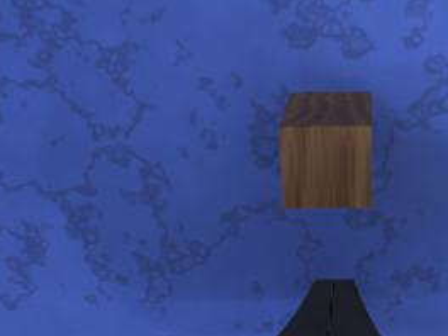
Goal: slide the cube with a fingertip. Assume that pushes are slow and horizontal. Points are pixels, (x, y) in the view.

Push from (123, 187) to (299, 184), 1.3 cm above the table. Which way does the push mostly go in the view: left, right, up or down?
right

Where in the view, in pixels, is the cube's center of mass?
(329, 147)

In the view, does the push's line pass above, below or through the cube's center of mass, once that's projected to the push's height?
Below it

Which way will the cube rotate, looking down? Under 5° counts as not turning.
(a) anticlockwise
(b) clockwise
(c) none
a
